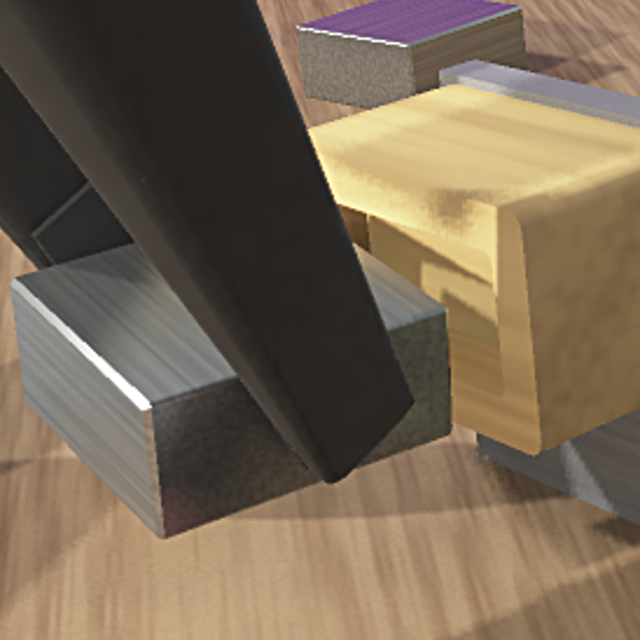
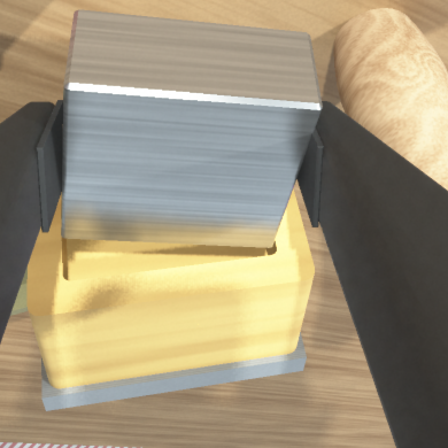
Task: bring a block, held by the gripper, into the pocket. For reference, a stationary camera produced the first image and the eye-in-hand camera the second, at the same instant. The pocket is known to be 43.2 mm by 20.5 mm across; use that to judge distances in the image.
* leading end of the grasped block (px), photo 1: [370, 310]
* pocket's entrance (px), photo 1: [397, 290]
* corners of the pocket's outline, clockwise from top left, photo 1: [297, 190], [490, 253], [505, 399], [314, 323]
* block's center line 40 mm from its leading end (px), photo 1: [99, 398]
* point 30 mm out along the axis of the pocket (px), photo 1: [213, 360]
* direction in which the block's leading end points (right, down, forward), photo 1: [0.82, -0.25, 0.52]
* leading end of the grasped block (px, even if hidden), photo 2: [169, 205]
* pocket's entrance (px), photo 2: [167, 225]
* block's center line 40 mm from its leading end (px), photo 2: [194, 67]
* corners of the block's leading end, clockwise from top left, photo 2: [73, 166], [262, 177], [268, 246], [64, 237]
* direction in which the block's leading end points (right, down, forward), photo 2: [-0.19, 0.68, 0.70]
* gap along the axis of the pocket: 4.3 mm
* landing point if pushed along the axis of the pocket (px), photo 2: [169, 217]
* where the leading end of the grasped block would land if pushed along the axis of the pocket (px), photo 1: [395, 301]
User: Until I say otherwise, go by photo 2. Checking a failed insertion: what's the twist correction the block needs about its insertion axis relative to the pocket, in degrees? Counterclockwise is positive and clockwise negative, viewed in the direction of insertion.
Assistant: 7.0°
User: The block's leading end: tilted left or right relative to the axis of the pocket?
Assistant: left
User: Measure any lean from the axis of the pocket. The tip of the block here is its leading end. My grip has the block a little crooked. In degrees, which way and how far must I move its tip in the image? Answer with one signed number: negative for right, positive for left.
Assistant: -6.6°
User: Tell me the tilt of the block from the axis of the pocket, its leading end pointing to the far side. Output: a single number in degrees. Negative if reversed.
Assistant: -0.9
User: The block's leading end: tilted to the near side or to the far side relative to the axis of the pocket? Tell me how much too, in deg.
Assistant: near side, 0.9°
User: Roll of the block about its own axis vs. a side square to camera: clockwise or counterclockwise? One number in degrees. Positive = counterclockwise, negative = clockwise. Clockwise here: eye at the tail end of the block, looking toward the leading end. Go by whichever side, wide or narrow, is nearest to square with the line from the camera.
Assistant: 7.8
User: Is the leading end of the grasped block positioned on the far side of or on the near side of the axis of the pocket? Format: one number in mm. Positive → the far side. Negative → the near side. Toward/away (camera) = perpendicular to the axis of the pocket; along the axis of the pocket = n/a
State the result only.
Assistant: 1.8
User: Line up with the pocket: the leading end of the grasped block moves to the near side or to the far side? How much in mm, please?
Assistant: near side, 1.8 mm
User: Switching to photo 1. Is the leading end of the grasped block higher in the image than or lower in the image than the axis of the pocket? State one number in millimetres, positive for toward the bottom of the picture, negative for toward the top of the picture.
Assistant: 1.3
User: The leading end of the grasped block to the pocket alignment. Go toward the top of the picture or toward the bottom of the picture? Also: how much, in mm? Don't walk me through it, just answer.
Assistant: up, 1.3 mm
